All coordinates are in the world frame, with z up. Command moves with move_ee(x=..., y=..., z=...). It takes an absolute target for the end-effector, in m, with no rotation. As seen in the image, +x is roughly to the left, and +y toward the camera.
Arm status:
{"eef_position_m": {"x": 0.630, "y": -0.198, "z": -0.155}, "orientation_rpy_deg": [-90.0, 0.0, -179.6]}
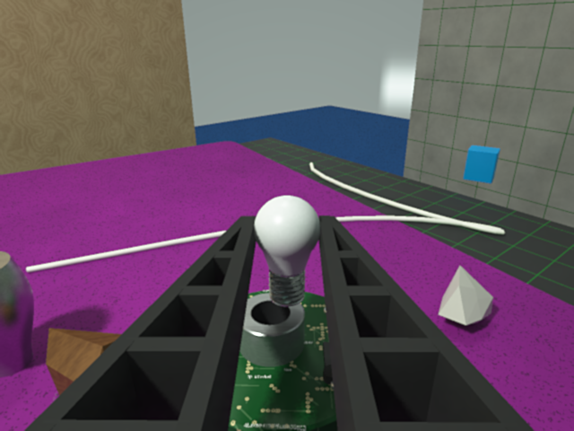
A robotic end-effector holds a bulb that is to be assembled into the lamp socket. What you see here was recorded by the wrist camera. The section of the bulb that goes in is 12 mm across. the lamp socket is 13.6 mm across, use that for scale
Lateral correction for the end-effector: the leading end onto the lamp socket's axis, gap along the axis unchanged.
move_ee(x=0.636, y=-0.198, z=-0.155)
